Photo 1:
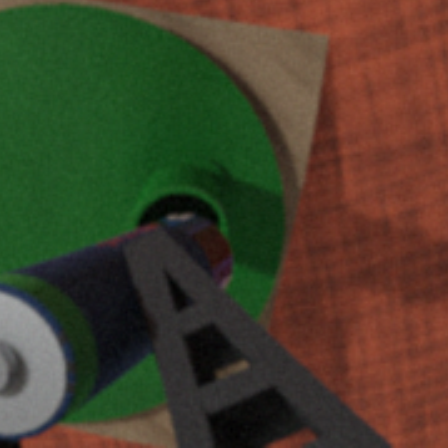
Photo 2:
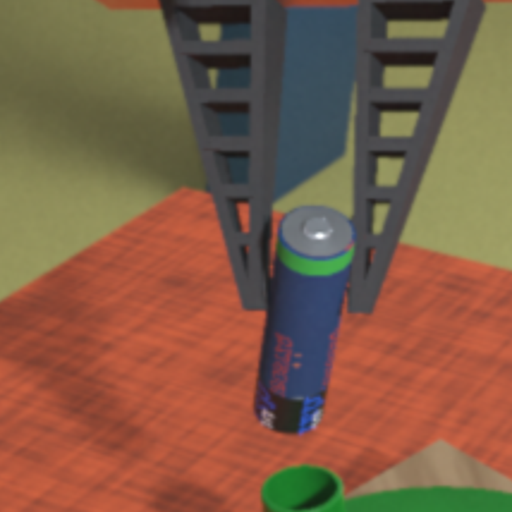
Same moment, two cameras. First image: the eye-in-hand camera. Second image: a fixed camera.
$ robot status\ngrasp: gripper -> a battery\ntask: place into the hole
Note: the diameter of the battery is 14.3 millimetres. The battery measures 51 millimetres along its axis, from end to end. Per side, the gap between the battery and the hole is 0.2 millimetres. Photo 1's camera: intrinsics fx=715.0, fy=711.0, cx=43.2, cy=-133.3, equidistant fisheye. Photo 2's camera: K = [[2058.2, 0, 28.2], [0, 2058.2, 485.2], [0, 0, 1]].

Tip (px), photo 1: (184, 262)
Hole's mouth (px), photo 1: (178, 233)
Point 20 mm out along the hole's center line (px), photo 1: (176, 265)
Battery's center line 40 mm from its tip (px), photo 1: (51, 335)
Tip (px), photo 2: (288, 408)
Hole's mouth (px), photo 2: (301, 488)
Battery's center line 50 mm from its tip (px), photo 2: (317, 231)
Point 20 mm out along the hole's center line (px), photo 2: (293, 409)
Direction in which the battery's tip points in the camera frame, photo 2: [-0.01, 0.62, 0.79]
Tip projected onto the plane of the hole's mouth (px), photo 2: (295, 487)
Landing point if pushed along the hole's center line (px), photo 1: (185, 230)
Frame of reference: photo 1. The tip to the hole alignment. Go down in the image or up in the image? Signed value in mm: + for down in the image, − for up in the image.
+0.5
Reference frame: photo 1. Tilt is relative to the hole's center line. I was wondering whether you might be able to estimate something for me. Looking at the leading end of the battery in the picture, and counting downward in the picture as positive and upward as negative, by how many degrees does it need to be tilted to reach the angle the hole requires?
-4°
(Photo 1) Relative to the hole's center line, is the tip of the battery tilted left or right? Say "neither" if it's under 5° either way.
Right
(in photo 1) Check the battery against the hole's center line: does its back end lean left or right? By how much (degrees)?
Left, 17°
